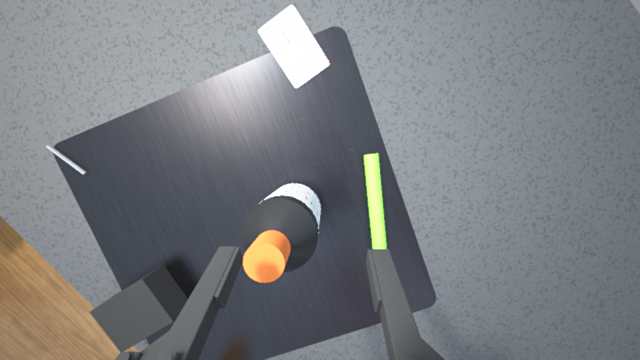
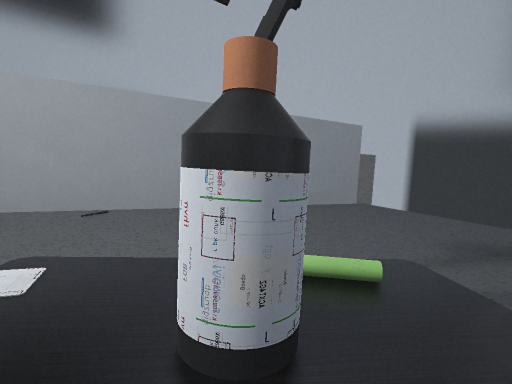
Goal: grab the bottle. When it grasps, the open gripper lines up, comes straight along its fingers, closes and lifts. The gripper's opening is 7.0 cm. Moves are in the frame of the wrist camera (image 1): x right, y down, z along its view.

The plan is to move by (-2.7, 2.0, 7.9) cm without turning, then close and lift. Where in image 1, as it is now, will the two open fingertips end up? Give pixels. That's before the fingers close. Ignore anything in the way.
(243, 246) and (318, 247)

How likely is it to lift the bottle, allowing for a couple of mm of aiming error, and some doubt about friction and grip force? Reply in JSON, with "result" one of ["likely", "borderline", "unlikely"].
{"result": "likely"}
